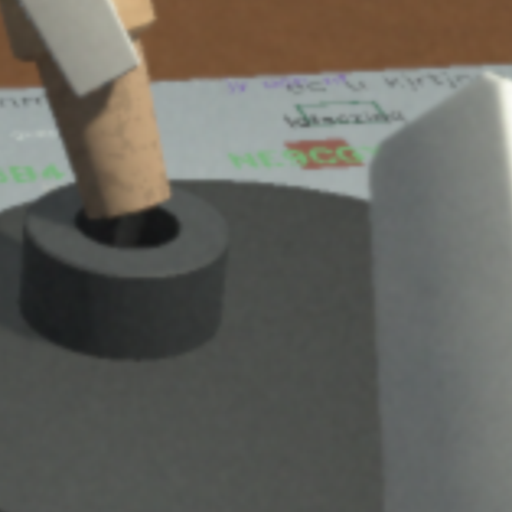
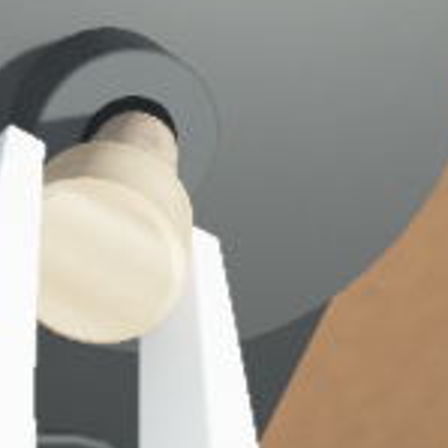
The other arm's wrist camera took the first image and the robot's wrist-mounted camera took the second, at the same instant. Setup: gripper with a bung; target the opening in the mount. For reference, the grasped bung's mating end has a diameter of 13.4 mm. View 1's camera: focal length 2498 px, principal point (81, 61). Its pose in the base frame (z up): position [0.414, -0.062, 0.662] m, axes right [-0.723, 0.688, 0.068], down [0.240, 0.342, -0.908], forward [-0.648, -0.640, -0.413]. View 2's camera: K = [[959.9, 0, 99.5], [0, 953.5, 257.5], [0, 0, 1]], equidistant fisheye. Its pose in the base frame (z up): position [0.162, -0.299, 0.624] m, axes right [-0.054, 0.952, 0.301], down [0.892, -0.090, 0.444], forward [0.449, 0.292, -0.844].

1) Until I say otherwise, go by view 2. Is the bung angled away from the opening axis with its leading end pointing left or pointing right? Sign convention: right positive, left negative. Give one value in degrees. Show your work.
Leading end at (135, 151)
30 mm back along its center line: (96, 250)
If it were straight, that would be at (229, 250)
The difference has a component of 123.3 px left
At about 9.03 px/mm, that's 123.3 / 9.03 = 13.7 mm
Its tail end leans asin(13.7 / 30) = 27° that way, so its leading end points right
Answer: 27
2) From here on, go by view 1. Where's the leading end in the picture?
(129, 205)
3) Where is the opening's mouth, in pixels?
(127, 223)
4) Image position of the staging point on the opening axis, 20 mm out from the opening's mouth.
(139, 83)
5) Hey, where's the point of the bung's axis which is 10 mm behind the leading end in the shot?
(108, 131)
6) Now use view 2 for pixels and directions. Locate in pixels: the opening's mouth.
(128, 144)
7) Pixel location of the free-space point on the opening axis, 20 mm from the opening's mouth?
(184, 203)
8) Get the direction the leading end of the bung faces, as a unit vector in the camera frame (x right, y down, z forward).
[0.17, -0.44, 0.88]
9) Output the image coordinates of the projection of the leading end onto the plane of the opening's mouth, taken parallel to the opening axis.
(128, 144)
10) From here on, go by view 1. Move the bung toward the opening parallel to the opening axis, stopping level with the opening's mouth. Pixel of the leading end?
(127, 223)
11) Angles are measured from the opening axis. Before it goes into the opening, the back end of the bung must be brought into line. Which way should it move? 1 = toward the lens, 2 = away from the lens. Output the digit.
1
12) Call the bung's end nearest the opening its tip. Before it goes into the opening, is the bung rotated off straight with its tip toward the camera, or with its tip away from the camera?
It's rotated with its tip toward the camera.
